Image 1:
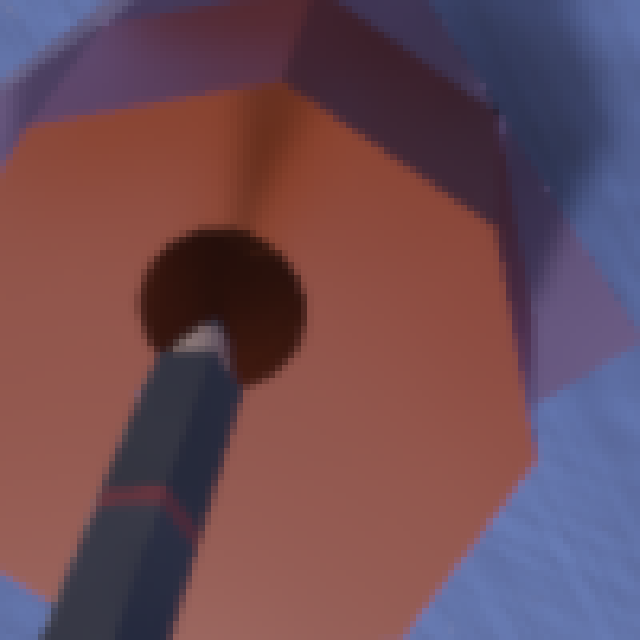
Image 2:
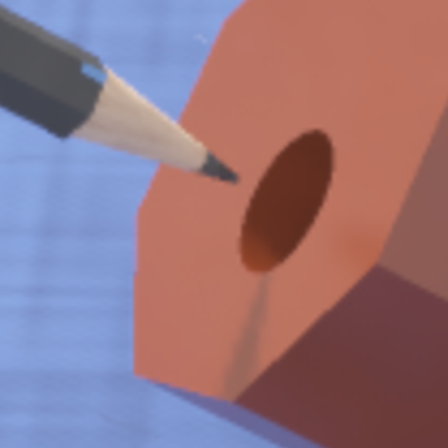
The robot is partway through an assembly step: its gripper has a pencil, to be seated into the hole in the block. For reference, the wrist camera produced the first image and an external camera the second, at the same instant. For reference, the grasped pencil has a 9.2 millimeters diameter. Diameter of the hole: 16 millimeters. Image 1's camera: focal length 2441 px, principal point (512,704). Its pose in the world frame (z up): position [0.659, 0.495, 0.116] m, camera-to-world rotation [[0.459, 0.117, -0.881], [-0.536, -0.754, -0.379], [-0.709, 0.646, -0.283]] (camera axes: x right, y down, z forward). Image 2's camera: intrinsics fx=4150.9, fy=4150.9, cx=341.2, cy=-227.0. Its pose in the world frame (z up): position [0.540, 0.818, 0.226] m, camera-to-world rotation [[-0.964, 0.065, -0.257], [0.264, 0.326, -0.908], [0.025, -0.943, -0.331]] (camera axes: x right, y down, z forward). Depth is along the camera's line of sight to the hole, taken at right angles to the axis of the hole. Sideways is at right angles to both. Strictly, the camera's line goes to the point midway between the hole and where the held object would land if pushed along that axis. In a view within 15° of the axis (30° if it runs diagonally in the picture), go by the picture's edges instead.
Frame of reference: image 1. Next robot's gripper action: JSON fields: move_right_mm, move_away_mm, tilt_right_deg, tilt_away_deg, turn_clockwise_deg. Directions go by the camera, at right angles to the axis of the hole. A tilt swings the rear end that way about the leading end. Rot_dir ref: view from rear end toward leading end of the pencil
{"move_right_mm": 0.2, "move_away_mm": 0.5, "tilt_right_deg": 0, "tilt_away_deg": 0, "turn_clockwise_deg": 0}
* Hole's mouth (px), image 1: (222,309)
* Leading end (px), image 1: (215,324)
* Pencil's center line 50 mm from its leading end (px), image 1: (140,538)
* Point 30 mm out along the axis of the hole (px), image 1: (184,420)
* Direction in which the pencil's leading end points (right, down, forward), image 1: [0.00, -0.45, 0.89]
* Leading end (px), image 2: (237,180)
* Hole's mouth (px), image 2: (286,201)
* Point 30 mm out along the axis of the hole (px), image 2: (41,73)
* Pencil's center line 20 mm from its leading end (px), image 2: (73,94)
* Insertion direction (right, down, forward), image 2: [0.80, 0.46, 0.40]
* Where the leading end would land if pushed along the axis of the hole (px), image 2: (286,205)
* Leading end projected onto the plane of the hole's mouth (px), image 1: (222,304)
